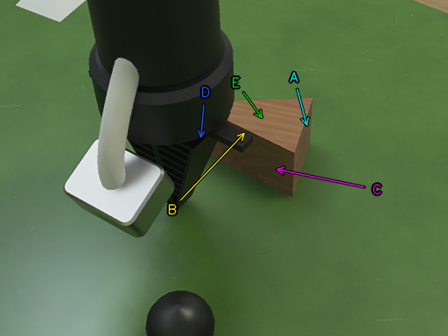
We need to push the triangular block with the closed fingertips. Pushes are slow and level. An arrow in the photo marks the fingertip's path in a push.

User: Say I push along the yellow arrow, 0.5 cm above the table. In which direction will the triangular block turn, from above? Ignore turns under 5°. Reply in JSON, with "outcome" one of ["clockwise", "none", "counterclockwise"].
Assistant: {"outcome": "clockwise"}
